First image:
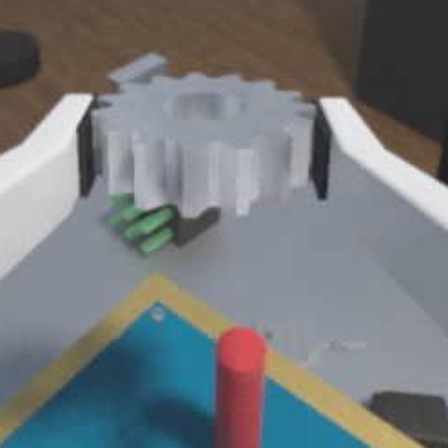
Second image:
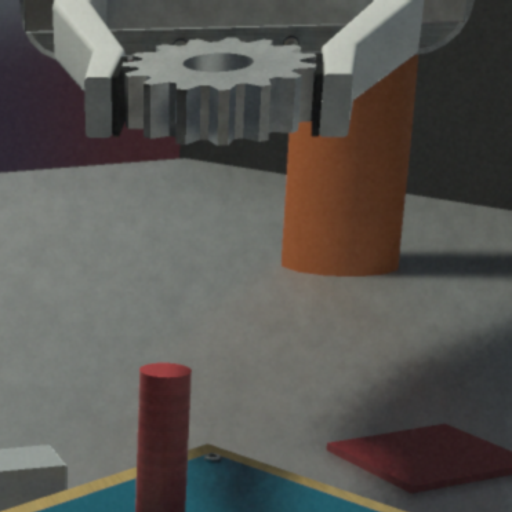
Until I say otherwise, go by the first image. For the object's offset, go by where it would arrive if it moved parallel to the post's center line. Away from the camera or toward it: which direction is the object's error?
Toward the camera.

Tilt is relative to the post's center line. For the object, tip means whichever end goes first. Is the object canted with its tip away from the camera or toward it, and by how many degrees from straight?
Tip toward the camera, 13°

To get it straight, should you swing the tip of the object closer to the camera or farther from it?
farther

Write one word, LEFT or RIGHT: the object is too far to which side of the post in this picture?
LEFT
